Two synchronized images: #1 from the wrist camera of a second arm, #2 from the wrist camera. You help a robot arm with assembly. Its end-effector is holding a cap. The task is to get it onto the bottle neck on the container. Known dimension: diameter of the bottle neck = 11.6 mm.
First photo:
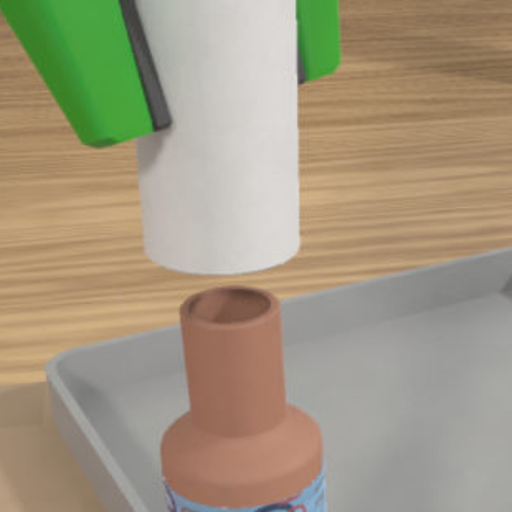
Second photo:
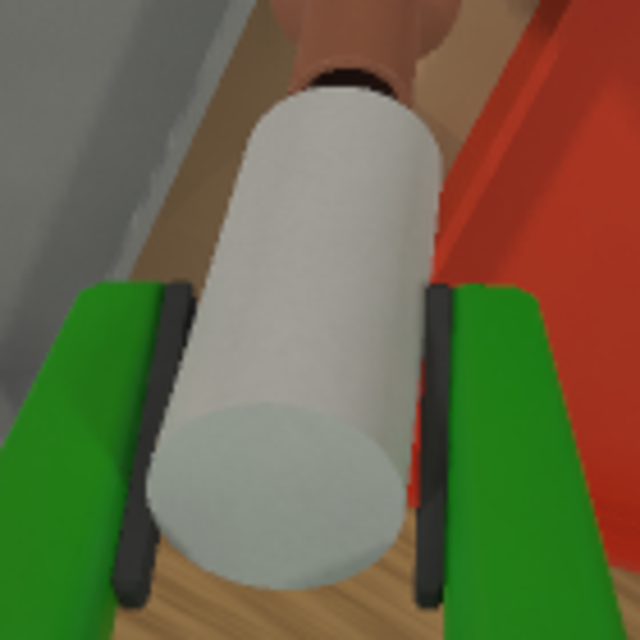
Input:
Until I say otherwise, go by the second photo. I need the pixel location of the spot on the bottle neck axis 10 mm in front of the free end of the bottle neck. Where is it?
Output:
(337, 189)
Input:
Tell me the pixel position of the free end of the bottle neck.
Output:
(348, 110)
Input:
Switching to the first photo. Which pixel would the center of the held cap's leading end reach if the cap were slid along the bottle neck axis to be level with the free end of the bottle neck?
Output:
(227, 306)
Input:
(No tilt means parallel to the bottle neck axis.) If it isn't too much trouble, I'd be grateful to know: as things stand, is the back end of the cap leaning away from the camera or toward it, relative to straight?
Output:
Away
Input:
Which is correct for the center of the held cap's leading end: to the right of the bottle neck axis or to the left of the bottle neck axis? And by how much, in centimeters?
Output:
left, 0.02 cm
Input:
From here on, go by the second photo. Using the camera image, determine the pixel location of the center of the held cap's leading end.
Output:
(344, 164)
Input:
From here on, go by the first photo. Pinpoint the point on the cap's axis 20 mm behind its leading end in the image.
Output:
(212, 60)
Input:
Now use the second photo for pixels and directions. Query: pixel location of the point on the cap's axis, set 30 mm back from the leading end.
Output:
(280, 480)
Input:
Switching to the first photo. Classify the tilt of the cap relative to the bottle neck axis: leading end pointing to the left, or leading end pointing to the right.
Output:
left
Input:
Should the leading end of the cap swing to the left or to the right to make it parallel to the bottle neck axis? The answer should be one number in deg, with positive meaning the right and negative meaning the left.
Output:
2
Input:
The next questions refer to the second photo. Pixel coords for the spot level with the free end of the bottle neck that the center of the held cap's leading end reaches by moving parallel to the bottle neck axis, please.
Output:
(352, 111)
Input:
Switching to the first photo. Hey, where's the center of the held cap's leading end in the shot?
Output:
(222, 248)
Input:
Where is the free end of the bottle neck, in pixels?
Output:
(229, 305)
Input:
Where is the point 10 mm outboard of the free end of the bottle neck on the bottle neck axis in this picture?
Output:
(222, 221)
